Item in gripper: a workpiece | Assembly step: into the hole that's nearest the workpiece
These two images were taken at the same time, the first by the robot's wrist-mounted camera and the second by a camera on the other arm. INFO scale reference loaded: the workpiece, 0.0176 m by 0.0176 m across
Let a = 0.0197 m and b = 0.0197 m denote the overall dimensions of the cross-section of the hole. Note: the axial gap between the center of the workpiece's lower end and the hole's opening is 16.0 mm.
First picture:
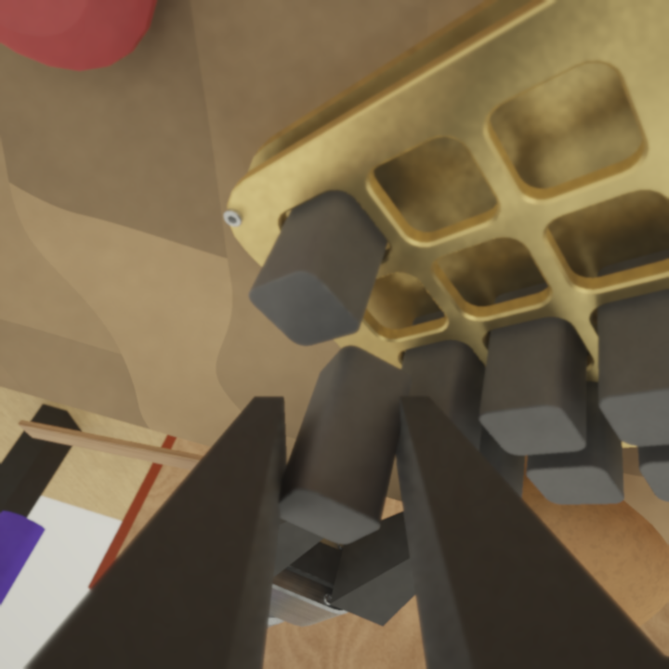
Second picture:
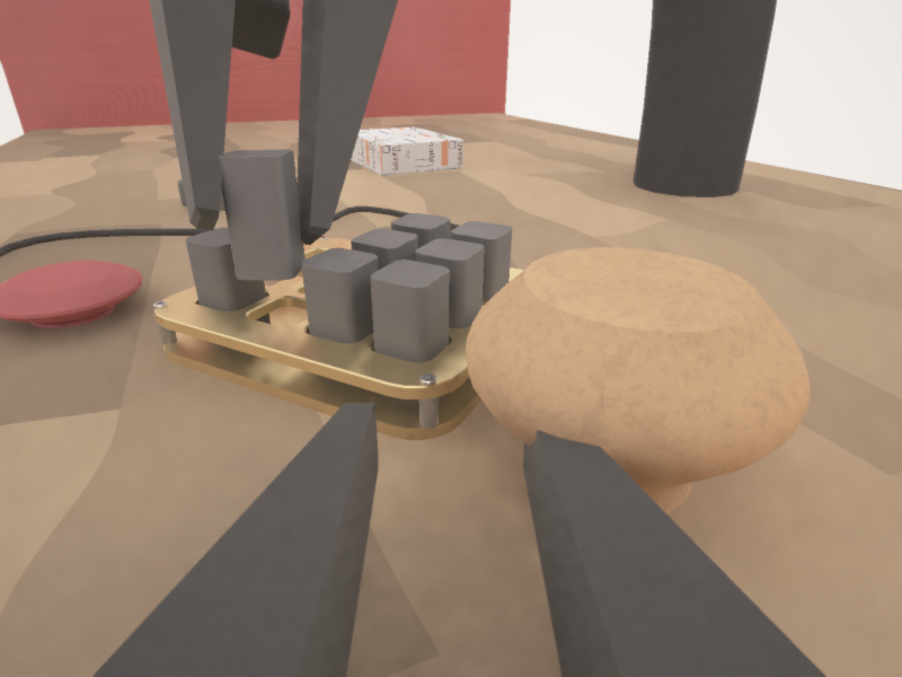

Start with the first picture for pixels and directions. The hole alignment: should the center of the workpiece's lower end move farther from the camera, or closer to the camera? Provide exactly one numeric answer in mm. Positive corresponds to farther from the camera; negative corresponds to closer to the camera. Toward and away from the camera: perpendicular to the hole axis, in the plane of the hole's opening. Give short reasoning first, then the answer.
The first picture: tip at (364, 377), hole at (395, 310)
The second picture: tip at (272, 271), hole at (286, 310)
Let g be the gap along the axis, d the offset away from the first picture's camera, and s the offset to the right in the first picture
s ≈ -2.5 mm
In the first picture it looks 16.5 mm out along the axis: 0.76 g + 0.65 d + 0.01 s = 16.5
In the second picture it looks 12.1 mm out along the axis: 0.92 g - 0.39 d + 0.01 s = 12.1
Solving: g = 16.0 mm, d = 6.7 mm
=> -6.7
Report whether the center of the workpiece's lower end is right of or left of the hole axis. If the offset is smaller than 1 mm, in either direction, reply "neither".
Left
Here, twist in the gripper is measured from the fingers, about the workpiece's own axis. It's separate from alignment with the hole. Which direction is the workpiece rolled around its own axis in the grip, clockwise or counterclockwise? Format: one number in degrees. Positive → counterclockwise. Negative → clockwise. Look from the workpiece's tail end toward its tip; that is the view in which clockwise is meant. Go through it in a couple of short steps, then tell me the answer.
Across its tip, its midline runs from (330, 359) to (397, 394)
Square in the fingers, that would run from (327, 369) to (402, 385)
So it's rolled about 26° clockwise
=> -26
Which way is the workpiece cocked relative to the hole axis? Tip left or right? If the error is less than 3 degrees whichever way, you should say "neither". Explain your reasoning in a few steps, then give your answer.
Tip at (364, 377)
30 mm back along its center line: (329, 498)
If it were straight, that would be at (327, 501)
The difference has a component of 1.3 px right
At about 5.18 px/mm, that's 1.3 / 5.18 = 0.3 mm
Its tail end leans asin(0.3 / 30) = 1° that way, so its tip points left
=> neither
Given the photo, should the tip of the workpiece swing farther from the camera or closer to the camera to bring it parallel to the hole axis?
Closer
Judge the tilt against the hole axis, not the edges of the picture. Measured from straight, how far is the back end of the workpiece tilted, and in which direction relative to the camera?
3°, toward the camera
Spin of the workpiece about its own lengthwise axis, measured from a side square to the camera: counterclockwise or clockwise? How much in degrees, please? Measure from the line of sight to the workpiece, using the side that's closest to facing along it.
Clockwise, 19 degrees
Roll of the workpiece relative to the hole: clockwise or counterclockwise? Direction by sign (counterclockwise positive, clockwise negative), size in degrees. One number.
27
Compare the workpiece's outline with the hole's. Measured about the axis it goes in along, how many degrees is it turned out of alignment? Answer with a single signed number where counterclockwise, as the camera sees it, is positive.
+27 degrees
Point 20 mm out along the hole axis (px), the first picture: (375, 379)
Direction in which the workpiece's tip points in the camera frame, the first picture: [0.26, -0.73, 0.63]
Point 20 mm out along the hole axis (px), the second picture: (277, 251)
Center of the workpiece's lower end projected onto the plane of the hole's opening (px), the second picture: (279, 319)
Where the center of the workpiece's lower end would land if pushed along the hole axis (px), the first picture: (380, 324)
